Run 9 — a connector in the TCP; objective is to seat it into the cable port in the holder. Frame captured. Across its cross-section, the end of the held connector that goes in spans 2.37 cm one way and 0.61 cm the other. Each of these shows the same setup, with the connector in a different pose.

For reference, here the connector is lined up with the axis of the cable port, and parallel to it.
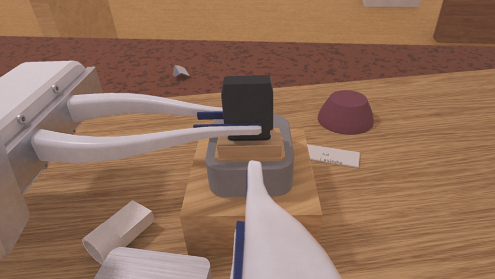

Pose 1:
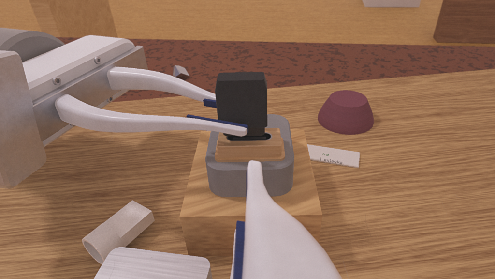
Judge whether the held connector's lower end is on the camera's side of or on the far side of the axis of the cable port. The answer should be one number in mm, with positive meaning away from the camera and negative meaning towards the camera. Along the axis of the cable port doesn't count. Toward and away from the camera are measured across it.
0.6
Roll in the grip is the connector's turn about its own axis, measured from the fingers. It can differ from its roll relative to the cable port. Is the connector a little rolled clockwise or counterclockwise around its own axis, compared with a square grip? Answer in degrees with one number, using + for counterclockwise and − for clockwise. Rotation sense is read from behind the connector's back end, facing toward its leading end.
19
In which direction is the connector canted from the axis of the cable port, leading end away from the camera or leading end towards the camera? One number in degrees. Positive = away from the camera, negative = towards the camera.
0
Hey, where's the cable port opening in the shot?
(249, 136)

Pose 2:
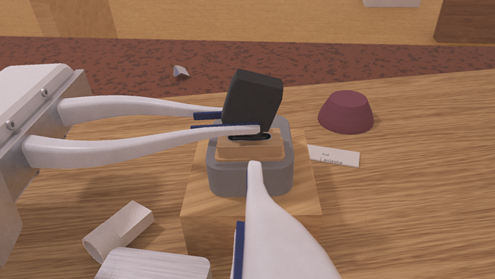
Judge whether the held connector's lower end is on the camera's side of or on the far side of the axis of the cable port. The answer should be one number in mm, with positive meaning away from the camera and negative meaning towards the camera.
-0.3
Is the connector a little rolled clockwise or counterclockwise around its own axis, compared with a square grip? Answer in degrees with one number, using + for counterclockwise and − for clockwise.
1
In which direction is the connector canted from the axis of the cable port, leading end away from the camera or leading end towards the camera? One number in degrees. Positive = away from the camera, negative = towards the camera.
7
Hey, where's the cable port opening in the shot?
(249, 136)

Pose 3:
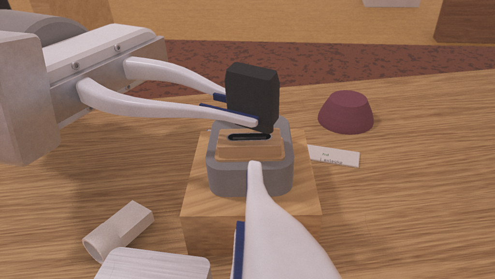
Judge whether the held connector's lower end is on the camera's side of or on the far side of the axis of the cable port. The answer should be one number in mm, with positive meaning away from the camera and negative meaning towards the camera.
-0.9
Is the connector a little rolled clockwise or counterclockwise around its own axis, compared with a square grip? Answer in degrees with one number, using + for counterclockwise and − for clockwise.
0
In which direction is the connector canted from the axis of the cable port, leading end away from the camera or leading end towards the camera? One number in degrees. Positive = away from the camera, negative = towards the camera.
6
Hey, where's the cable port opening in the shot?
(249, 136)

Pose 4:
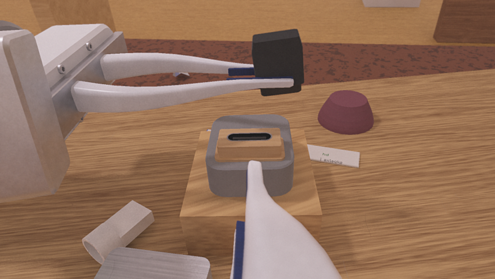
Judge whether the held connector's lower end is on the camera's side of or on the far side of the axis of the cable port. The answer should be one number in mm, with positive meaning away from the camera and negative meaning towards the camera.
20.3
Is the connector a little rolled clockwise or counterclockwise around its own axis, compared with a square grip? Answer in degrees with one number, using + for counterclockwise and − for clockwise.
0
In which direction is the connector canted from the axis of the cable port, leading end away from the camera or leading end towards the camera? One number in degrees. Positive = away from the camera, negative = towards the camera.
7
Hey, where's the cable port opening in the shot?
(249, 136)
